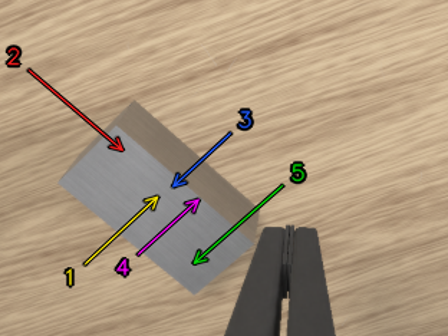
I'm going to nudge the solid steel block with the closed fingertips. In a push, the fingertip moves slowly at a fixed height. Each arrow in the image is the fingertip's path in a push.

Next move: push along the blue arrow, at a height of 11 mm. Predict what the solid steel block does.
It slides along with almost no turn.
